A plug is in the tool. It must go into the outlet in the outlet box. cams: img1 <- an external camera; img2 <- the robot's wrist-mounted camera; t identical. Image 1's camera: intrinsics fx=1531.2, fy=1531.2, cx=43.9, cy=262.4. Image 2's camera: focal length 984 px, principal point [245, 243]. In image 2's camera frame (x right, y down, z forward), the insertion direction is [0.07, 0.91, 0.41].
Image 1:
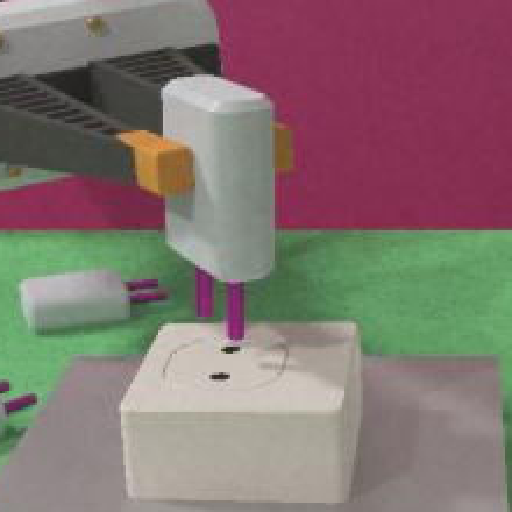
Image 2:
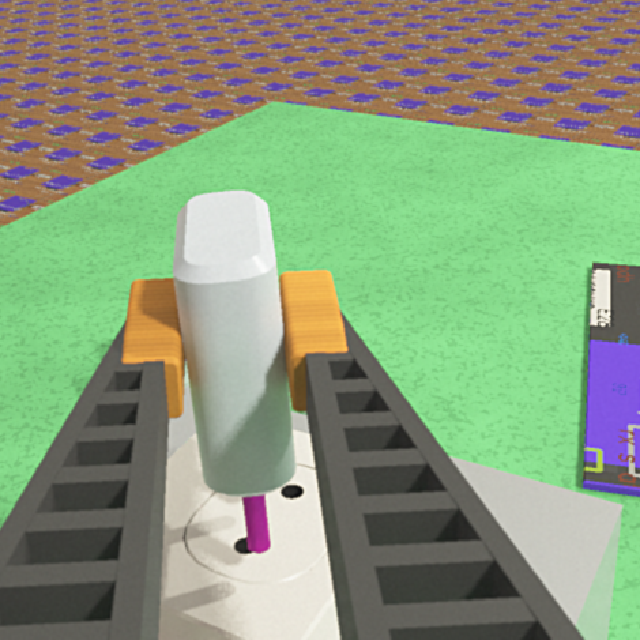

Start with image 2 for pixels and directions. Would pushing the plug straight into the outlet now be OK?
Not yet. Tilt the plug's upper end 2 degrees to the right, pivoting on its tip. Turn it 33 degrees clockwise, as seen from its upper end. Move the plug 2.5 mm to the right and 7.7 mm away from the viewer. Then slide it straight in.
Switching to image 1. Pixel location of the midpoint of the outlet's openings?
[225, 362]
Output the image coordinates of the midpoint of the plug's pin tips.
[220, 327]
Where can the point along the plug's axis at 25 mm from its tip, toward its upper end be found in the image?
[218, 234]
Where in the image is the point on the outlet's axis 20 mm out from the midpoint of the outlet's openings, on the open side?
[220, 288]
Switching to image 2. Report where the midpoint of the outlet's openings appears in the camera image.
[270, 517]
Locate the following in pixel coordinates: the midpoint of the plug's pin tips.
[257, 516]
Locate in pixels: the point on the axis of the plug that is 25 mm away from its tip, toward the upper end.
[244, 408]
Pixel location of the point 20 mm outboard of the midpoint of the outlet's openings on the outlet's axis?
[264, 438]
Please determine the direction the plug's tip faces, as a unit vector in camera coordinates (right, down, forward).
[0.10, 0.92, 0.38]
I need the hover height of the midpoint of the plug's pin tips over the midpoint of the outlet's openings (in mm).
6.9
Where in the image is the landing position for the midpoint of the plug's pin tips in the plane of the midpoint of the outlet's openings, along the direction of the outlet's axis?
[259, 543]
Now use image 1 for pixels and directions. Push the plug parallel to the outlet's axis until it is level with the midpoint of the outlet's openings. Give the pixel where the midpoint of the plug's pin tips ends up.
[221, 352]
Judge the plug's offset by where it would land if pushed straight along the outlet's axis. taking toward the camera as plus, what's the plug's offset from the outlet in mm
-8.0 mm
